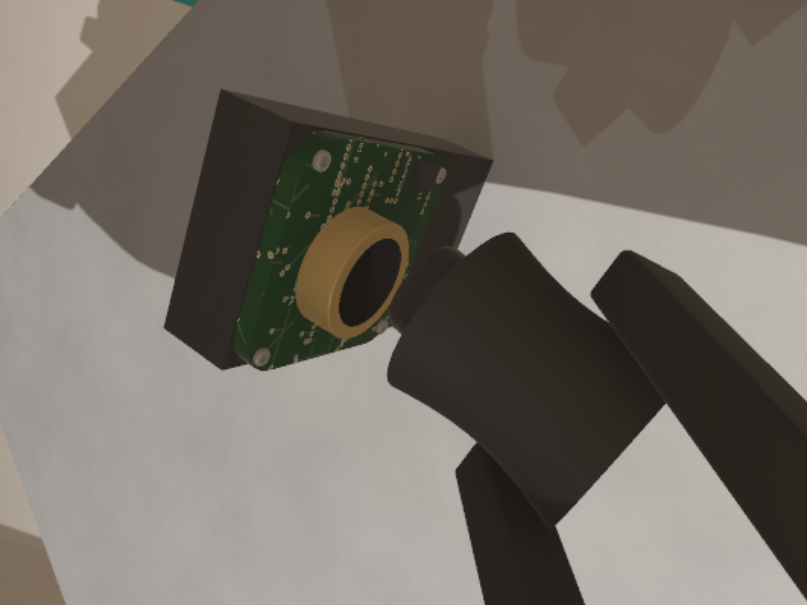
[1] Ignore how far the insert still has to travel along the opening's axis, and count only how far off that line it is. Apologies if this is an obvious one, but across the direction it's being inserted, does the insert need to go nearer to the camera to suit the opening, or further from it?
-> further
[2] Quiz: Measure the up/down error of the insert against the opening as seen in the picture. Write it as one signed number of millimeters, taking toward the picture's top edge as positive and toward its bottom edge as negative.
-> +5.2 mm
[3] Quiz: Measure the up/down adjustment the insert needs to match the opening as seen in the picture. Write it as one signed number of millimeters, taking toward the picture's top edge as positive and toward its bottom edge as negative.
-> -5.2 mm
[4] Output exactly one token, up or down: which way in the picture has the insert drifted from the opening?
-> up
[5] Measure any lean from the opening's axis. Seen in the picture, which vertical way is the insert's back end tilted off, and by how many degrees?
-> Down, 10°
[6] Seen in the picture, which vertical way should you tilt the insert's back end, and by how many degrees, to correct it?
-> Up, 10°
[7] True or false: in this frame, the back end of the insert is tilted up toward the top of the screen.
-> False
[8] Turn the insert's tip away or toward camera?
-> away
